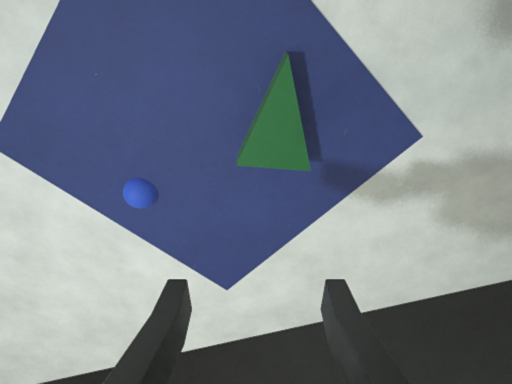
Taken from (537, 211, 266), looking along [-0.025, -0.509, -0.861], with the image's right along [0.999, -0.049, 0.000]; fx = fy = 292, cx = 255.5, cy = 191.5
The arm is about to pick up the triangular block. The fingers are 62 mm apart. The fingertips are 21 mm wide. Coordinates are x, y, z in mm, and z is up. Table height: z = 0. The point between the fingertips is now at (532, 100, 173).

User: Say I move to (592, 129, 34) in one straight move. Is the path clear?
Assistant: Yes

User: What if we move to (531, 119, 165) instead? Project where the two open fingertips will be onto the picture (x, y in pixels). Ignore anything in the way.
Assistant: (183, 253) and (318, 253)

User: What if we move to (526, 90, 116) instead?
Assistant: (199, 235) and (294, 235)

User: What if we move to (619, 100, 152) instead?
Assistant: (364, 257) and (483, 257)

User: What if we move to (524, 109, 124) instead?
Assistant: (189, 218) and (293, 218)
